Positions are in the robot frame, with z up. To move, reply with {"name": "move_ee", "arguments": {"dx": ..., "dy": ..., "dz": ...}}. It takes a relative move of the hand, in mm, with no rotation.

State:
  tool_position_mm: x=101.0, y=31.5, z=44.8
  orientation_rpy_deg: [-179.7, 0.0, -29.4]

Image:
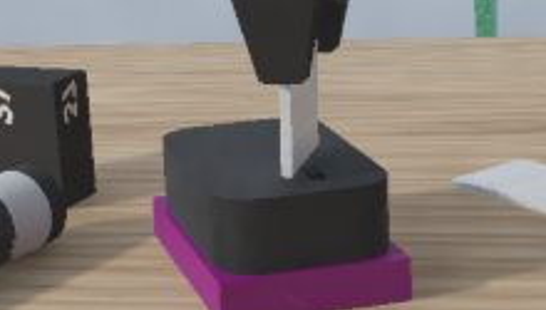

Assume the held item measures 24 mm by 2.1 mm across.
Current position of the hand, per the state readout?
x=101.0, y=31.5, z=44.8
